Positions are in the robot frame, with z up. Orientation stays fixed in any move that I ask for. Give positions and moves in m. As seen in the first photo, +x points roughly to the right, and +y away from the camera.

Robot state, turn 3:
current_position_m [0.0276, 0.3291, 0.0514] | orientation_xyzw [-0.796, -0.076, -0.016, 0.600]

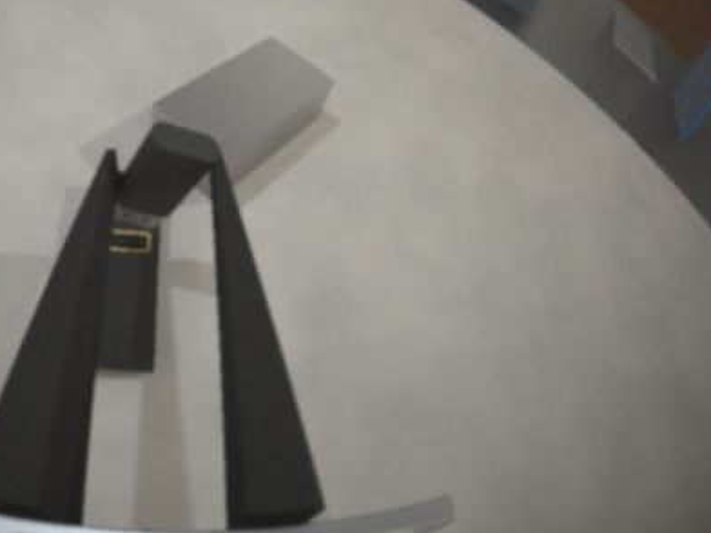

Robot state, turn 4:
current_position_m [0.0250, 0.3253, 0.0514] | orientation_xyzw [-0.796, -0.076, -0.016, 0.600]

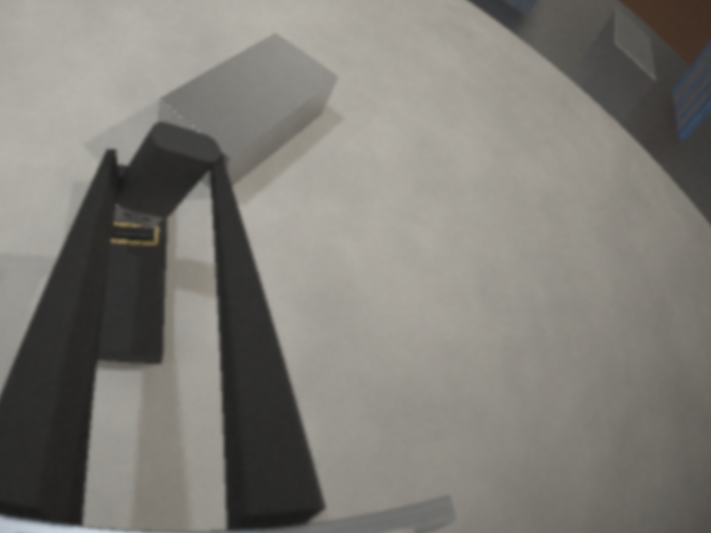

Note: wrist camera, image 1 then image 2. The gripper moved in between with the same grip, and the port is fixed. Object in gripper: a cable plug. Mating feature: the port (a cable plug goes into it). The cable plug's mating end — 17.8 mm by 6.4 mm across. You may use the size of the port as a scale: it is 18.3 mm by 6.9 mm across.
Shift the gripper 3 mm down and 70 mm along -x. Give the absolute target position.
[-0.0450, 0.3253, 0.0484]
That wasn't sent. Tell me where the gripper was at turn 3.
[0.0276, 0.3291, 0.0514]
